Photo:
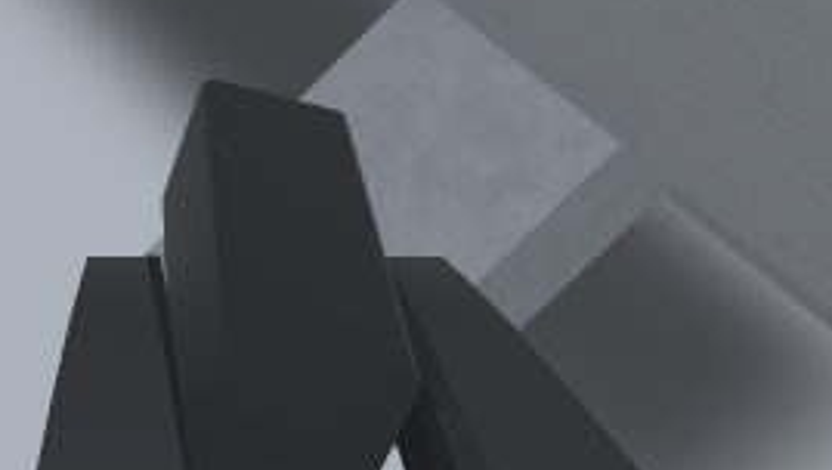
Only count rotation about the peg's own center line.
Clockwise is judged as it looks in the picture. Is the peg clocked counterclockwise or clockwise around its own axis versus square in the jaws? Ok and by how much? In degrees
Clockwise, 13.6°
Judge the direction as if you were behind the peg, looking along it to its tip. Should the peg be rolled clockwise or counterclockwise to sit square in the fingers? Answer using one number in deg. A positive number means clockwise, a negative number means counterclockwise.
-13.6
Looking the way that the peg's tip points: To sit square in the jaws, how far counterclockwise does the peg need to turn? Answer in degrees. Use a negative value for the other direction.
13.6
